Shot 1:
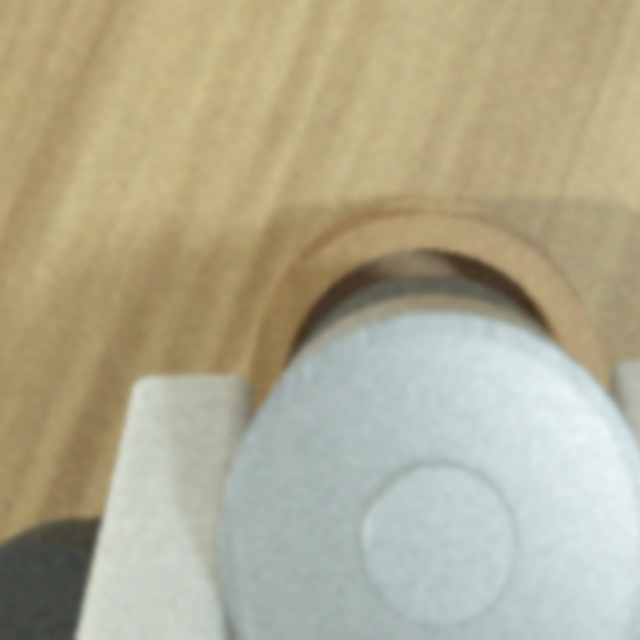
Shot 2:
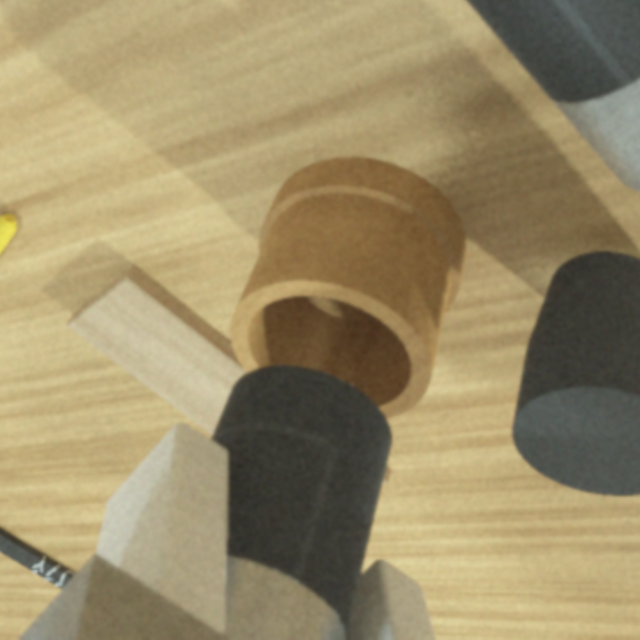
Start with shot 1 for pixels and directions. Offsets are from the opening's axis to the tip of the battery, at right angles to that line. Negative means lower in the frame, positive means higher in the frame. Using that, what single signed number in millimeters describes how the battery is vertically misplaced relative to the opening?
-1 mm
